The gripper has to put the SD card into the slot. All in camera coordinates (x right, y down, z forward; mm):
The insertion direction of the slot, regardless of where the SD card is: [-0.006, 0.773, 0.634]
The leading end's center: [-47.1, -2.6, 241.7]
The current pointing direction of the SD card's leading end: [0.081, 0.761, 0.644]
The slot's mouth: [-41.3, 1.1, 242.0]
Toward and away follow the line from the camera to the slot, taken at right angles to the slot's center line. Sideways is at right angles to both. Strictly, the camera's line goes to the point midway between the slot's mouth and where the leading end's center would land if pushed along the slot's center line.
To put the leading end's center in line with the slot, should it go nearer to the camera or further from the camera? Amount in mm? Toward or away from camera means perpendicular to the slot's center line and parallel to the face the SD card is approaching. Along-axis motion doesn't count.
3.4 mm nearer
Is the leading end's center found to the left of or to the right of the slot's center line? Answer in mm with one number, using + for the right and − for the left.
-5.2
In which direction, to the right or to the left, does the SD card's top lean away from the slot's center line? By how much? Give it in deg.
5° left
